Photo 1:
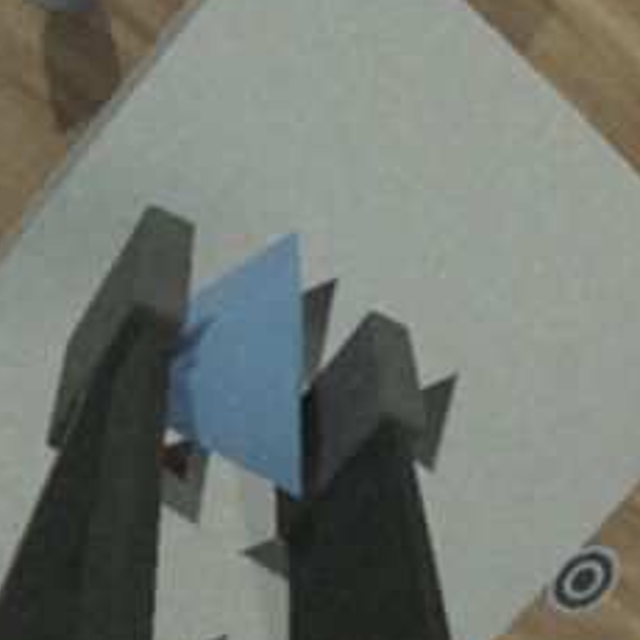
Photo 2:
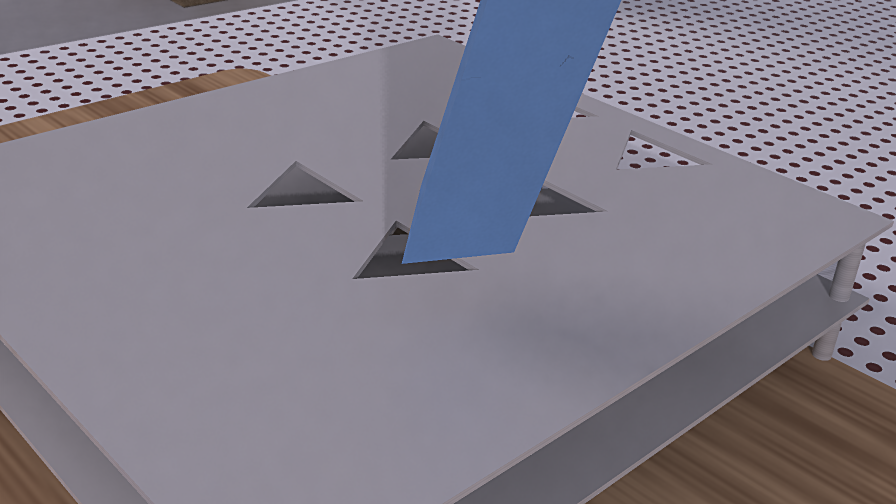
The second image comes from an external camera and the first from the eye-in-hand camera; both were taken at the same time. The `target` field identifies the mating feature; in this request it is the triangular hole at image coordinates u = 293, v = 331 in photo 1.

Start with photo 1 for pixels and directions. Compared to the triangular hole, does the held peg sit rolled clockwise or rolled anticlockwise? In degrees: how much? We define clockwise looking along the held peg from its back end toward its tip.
11 degrees anticlockwise
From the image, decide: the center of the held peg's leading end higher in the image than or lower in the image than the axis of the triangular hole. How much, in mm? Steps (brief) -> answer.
Tip at (266, 290), triangular hole at (293, 331)
Gap along the axis ≈ 15.0 mm
Pushed straight in, it lands at (252, 268)
Its miss has a component of 65.5 px toward the top of the picture
Scale that way ≈ 4.43 px/mm
Offset = 65.5 / 4.43 = 14.8 mm
So: 14.8 mm higher
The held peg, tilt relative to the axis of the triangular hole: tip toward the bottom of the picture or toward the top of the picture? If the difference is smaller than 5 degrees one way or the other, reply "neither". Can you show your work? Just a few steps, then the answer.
Tip at (266, 290)
50 mm back along its center line: (253, 331)
If it were straight, that would be at (329, 388)
The difference has a component of 57.0 px toward the top of the picture
At about 6.1 px/mm, that's 57.0 / 6.1 = 9.3 mm
Its back end leans asin(9.3 / 50) = 11° that way, so its tip points toward the bottom of the picture
So: Down
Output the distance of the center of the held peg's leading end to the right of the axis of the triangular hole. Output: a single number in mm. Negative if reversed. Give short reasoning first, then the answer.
Tip at (266, 290), triangular hole at (293, 331)
Gap along the axis ≈ 15.0 mm
Pushed straight in, it lands at (252, 268)
Its miss has a component of 42.0 px to the left
Scale that way ≈ 4.58 px/mm
Offset = 42.0 / 4.58 = 9.2 mm
So: -9.2
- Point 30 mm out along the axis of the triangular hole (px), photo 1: (328, 384)
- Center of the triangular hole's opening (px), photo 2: (409, 255)
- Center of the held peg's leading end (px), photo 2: (446, 232)
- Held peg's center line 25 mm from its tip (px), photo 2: (481, 132)
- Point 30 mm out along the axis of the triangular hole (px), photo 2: (414, 126)
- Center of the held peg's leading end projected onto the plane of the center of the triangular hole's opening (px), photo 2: (442, 297)
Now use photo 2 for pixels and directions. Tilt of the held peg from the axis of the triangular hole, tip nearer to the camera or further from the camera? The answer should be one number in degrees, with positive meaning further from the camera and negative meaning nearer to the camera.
13
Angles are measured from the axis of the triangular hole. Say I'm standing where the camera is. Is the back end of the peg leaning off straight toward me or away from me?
Toward
